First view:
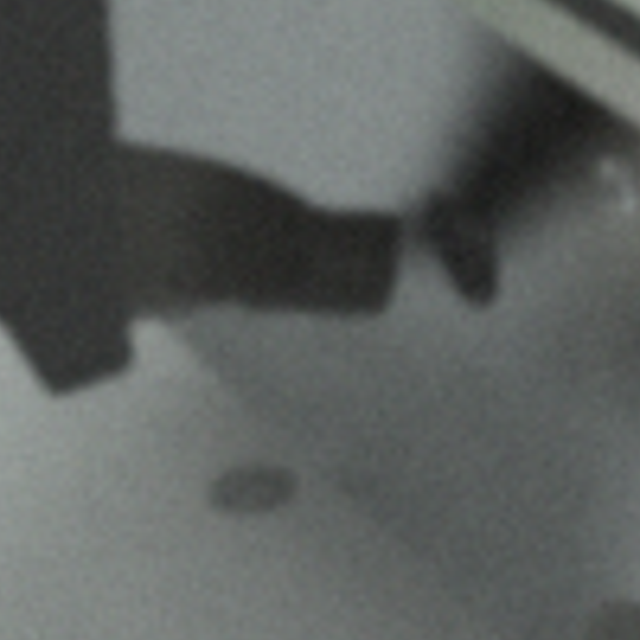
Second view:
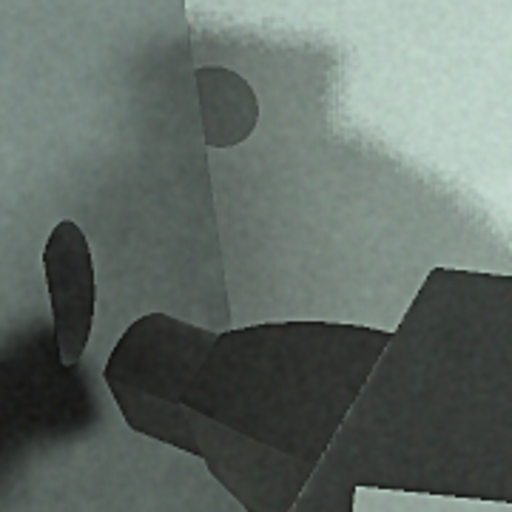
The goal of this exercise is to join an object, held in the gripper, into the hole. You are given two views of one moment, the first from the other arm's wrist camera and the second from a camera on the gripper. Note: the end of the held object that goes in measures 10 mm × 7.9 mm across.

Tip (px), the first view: [380, 253]

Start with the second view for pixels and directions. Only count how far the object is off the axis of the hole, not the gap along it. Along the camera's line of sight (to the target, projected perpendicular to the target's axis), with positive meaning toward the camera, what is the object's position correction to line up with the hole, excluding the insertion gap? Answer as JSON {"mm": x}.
{"mm": 7.8}

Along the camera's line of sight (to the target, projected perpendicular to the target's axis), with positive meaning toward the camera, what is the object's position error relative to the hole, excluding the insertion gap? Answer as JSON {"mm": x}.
{"mm": -7.8}
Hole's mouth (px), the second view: [67, 292]

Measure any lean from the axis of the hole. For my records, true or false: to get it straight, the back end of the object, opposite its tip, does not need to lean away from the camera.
False

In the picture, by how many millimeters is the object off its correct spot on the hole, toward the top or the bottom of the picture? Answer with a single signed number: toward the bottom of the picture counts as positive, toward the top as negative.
+6.1 mm

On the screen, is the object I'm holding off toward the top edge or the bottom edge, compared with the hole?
bottom
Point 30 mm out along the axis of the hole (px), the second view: [465, 282]
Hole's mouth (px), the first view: [462, 242]
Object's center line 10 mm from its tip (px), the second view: [244, 414]

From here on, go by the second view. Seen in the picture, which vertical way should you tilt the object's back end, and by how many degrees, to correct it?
Up, 19°
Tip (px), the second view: [134, 371]
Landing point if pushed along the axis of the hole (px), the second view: [105, 372]
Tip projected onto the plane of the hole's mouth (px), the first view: [406, 245]
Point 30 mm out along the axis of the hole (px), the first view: [95, 368]

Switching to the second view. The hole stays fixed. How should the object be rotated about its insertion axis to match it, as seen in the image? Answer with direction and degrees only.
clockwise 31 degrees

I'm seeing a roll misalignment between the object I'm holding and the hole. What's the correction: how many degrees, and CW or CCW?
31° CW
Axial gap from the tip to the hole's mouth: 2.3 mm
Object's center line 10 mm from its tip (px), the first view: [255, 246]
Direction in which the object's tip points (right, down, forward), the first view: [0.91, 0.04, 0.42]

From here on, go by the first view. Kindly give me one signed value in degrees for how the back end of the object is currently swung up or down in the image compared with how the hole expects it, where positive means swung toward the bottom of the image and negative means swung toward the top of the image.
-21°
